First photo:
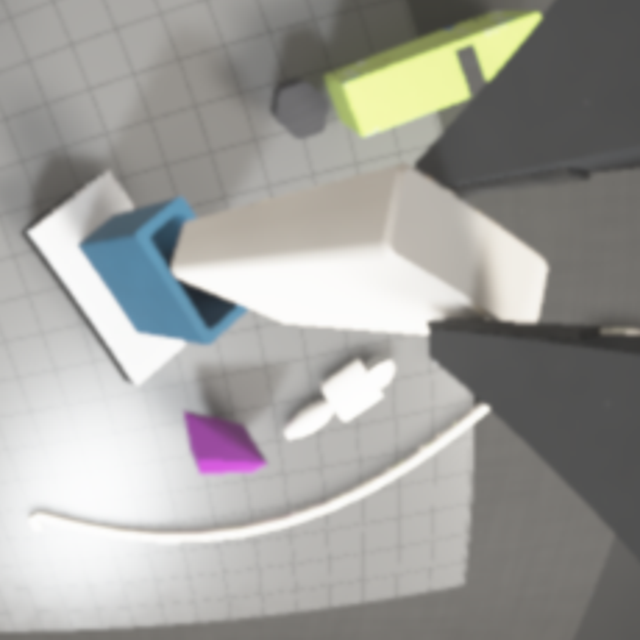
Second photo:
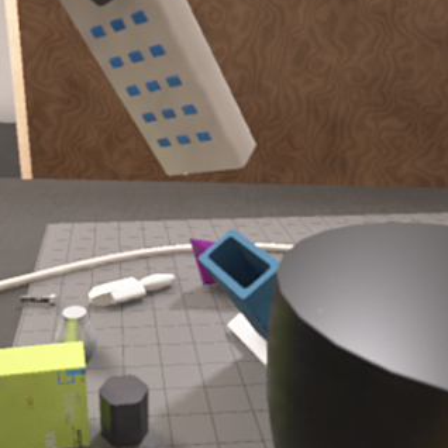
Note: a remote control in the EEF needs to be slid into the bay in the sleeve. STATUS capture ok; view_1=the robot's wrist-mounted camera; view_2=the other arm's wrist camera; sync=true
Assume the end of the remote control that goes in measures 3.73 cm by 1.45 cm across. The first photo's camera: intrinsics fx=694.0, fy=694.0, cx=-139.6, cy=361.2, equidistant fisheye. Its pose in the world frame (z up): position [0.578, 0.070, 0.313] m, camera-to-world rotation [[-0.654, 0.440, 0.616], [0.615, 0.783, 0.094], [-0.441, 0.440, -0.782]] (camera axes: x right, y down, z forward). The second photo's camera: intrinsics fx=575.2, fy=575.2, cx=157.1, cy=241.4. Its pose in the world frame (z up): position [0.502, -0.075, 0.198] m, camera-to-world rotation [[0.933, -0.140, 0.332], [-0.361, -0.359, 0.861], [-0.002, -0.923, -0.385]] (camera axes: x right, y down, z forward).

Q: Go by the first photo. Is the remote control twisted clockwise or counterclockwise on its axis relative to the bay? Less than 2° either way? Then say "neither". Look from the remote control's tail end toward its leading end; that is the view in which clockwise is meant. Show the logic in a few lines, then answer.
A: Across its leading end, its midline runs from [232, 296] to [245, 248]
Matched to the bay, that would run from [222, 287] to [256, 258]
So it's rolled about 34° counterclockwise
Answer: Counterclockwise

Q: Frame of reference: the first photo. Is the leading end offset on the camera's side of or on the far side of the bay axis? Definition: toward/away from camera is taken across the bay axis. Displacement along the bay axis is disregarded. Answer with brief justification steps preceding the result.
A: The first photo: leading end at [239, 272], bay at [195, 271]
The second photo: leading end at [210, 161], bay at [237, 261]
Let g be the gap along the axis, d the offset away from the first photo's camera, and s the offset downward in the first photo
s ≈ 0.7 mm
In the first photo it looks 11.4 mm out along the axis: 0.48 g + 0.88 d = 11.4
In the second photo it looks 38.2 mm out along the axis: 0.8 g + 0.25 d + 0.54 s = 38.2
Solving: g = 52.1 mm, d = -15.5 mm
Answer: Camera's side

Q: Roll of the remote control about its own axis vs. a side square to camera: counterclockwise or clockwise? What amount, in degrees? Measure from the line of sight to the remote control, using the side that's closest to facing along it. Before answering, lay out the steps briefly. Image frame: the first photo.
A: Across its leading end, its midline runs from [232, 296] to [245, 248]
Square to the camera, that would run from [241, 297] to [236, 247]
So it's rolled about 24° clockwise
Answer: 24° clockwise

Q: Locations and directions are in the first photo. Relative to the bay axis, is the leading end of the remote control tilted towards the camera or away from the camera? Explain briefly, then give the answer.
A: If it were straight, the remote control would be seen about 33° from end-on
It's seen about 27° from end-on
Its tail end leans 33 - 27 = 6° towards the camera, so its leading end points away from the camera
Answer: Away

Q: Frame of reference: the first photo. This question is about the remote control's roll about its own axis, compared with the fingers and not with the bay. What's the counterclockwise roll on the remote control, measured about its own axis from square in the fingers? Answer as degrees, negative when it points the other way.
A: -24
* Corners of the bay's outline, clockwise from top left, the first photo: [147, 237], [180, 209], [240, 304], [209, 332]
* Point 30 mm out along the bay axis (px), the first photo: [243, 269]
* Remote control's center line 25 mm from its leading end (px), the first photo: [288, 269]
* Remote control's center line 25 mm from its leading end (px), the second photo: [182, 110]
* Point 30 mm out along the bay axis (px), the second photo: [204, 215]
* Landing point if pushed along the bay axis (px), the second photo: [269, 248]
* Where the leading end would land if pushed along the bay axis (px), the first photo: [153, 275]
